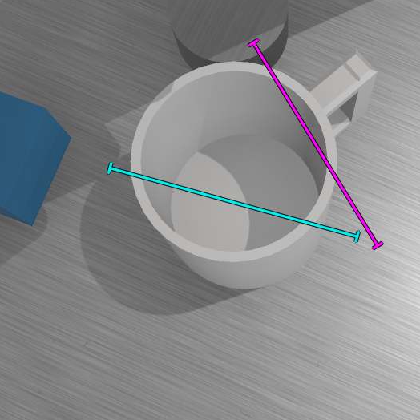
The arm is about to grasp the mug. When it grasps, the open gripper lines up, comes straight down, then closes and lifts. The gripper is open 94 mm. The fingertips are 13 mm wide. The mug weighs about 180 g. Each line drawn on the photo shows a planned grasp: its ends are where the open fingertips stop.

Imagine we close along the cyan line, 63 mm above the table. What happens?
It's held firmly, and lifts cleanly.
